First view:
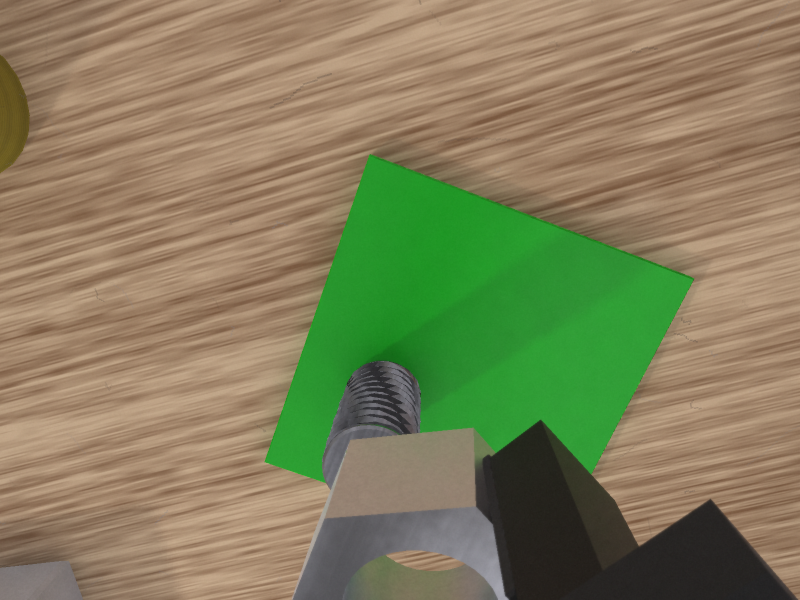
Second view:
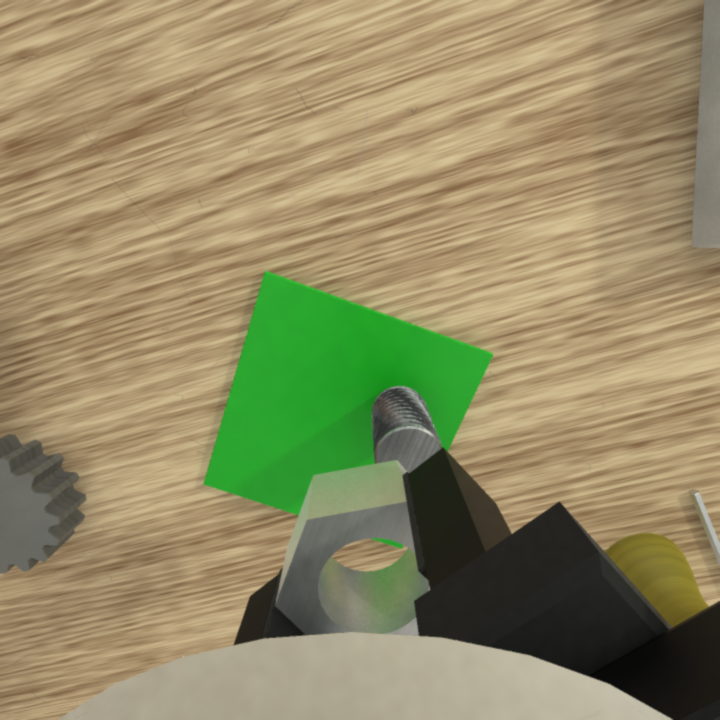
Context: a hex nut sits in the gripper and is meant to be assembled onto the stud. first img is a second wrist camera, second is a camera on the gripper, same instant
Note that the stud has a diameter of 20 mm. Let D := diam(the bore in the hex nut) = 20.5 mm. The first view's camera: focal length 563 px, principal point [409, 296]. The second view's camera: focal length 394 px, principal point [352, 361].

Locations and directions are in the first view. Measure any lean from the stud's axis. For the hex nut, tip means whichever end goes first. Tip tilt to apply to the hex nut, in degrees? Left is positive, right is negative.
+3°
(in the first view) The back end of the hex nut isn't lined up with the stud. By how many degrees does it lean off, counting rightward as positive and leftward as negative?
-3°
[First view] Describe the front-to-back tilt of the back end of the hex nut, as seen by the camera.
Leaning away from the camera
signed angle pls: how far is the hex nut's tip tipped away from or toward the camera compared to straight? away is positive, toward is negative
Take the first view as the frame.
-5°
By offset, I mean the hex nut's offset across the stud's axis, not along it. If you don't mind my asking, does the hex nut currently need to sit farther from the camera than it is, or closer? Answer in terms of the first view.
farther
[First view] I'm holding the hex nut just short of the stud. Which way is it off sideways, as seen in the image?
Right.
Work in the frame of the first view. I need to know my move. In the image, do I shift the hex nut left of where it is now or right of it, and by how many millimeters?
Left of it, 11 mm
